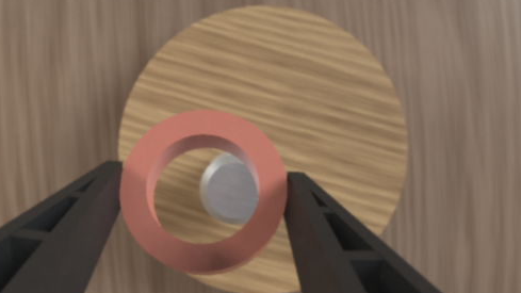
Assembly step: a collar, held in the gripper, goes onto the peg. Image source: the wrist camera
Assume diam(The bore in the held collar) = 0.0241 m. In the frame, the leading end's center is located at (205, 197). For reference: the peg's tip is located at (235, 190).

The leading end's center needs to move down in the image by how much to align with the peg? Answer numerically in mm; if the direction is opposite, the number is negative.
0.4

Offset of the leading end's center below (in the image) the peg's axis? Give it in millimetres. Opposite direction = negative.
-0.4

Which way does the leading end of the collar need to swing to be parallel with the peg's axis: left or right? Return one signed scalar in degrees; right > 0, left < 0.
-1

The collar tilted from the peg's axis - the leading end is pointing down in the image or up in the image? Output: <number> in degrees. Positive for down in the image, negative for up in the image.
20

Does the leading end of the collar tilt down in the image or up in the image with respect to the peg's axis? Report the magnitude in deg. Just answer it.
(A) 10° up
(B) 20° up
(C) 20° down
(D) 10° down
C

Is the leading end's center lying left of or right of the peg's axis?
Left

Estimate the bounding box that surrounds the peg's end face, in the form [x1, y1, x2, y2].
[207, 162, 263, 218]

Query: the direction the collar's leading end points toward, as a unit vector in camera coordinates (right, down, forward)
[0.06, 0.42, 0.90]

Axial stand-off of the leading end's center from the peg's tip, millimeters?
Unclear when looking along the axis: probably 10 to 25 mm. A side view would help.

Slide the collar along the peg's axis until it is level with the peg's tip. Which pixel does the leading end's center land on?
(208, 189)

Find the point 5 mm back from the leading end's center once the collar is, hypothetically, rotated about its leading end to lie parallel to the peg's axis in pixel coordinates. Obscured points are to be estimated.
(204, 200)

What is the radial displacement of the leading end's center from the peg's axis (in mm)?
7.0 mm
